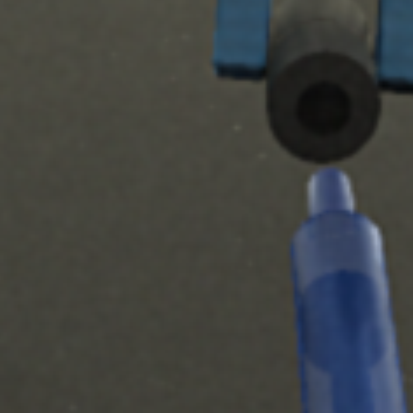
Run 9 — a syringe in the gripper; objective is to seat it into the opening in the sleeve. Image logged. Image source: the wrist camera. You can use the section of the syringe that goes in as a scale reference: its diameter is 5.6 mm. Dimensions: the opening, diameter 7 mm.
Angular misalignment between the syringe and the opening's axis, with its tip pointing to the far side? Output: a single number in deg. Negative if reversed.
-8
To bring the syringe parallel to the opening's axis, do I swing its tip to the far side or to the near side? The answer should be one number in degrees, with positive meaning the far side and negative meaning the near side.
8
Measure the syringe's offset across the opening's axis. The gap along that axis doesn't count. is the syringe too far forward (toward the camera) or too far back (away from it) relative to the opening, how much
too far back, 3 mm
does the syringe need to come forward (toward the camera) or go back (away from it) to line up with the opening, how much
forward, 3 mm
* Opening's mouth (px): x=323, y=109
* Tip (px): x=328, y=185
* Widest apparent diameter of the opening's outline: 57 px
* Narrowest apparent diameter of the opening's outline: 55 px
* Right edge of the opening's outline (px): x=352, y=106
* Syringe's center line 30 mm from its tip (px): x=347, y=350
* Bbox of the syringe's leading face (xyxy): [310, 168, 347, 201]
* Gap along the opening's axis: 14 mm
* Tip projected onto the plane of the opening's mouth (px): x=324, y=135
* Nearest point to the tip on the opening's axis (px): x=327, y=157
